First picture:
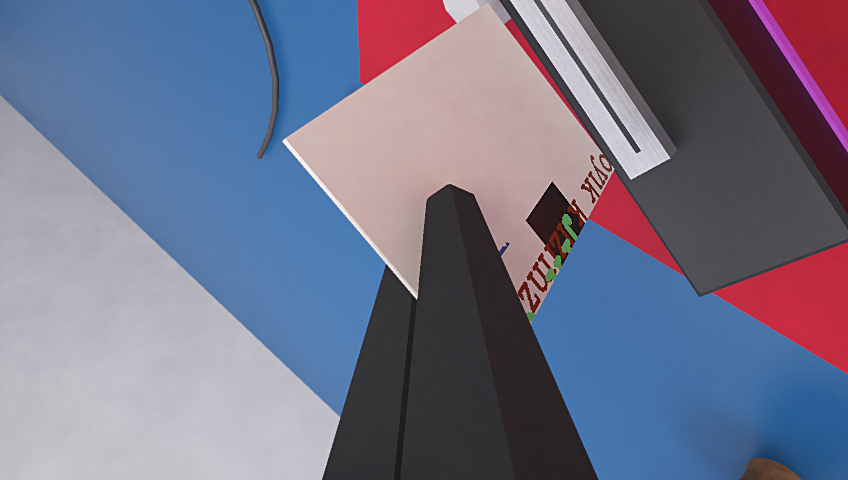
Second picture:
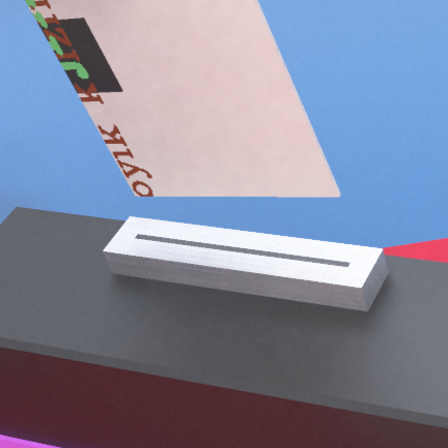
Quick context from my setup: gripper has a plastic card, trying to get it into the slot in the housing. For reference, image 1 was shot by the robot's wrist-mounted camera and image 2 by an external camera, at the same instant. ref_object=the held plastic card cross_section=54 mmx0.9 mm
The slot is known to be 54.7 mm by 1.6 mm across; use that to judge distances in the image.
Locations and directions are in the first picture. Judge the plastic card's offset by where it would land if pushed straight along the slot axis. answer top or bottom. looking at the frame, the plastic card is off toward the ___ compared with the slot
bottom
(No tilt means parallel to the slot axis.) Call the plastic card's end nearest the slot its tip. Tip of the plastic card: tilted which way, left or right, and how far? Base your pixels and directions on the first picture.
6° to the left
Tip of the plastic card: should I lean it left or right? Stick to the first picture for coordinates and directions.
Right.
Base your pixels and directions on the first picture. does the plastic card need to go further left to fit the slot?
no
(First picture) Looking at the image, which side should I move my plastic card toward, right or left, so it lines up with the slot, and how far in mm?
Right, 3.4 mm
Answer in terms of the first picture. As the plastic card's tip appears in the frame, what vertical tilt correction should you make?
Tip tilted down
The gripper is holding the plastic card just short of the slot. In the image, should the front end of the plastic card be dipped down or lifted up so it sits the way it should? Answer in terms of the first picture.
down
